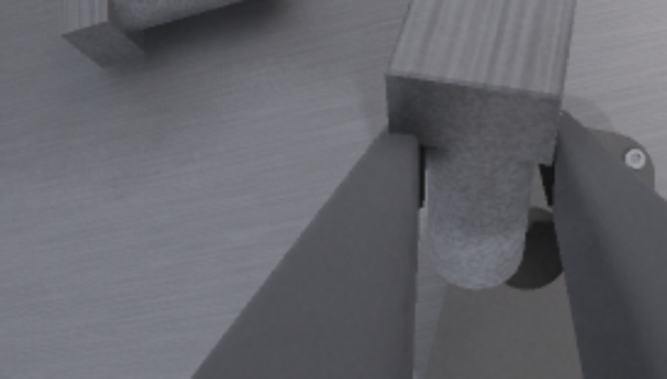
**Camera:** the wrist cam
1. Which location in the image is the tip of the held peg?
(475, 248)

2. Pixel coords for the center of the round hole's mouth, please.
(527, 247)

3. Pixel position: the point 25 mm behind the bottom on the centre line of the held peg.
(480, 169)

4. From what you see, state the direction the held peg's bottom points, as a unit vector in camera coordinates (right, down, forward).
[0.00, 0.66, 0.75]

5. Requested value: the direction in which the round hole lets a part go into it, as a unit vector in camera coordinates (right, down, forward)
[0.14, 0.32, 0.94]

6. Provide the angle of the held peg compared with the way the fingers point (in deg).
63

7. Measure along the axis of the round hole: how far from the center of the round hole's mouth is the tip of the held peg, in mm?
Can't tell exactly from nearly end-on: probably 14 to 34 mm. A look from the side would settle it.

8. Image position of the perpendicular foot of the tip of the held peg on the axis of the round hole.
(522, 226)

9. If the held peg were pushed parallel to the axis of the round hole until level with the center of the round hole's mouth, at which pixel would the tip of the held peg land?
(487, 267)

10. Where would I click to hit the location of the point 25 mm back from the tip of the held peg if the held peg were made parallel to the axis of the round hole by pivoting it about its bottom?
(460, 222)

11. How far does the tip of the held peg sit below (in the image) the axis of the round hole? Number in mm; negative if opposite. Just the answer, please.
4

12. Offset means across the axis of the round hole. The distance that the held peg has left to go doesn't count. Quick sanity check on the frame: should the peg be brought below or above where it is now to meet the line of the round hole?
Above

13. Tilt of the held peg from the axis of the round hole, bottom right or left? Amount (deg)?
7 deg left

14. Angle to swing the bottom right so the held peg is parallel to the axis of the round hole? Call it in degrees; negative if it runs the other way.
7

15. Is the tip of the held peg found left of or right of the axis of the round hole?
Left

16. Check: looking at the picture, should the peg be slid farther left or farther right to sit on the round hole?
Farther right

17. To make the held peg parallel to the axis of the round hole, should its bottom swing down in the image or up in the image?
Up

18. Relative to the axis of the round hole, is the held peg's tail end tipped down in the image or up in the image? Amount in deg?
23 deg up

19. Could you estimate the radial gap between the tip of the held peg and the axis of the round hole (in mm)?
10
